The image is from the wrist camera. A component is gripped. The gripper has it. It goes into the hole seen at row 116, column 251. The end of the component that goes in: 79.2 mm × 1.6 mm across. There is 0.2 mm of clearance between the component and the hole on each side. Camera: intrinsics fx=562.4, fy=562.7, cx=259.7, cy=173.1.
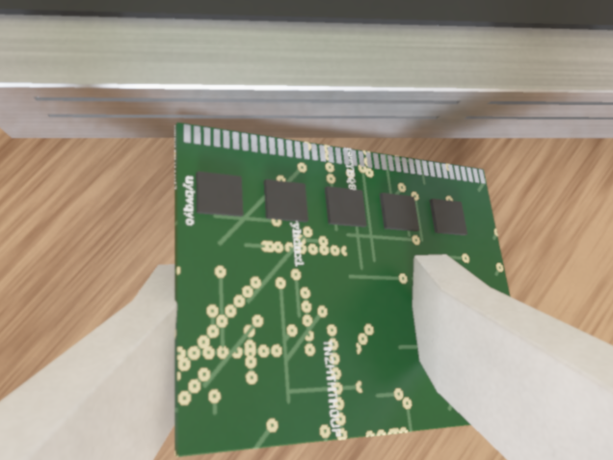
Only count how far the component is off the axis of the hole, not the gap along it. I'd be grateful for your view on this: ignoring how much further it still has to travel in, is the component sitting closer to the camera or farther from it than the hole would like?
farther
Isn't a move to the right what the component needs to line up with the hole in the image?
No
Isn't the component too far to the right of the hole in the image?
Yes
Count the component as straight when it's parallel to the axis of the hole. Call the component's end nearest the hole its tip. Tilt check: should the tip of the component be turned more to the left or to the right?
right
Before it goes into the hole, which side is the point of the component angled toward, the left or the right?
It's angled toward the left.
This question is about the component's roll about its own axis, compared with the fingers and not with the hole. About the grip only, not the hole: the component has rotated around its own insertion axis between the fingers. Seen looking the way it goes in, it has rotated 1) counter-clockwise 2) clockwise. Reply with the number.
2
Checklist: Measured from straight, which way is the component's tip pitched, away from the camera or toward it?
The tip is pitched 9° away from the camera.
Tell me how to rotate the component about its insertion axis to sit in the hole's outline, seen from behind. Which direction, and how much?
Counterclockwise, 19 degrees
